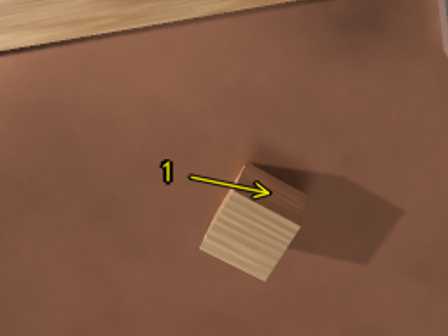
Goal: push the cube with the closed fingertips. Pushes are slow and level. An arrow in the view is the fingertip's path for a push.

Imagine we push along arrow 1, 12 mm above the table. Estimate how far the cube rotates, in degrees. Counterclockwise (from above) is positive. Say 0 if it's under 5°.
-51
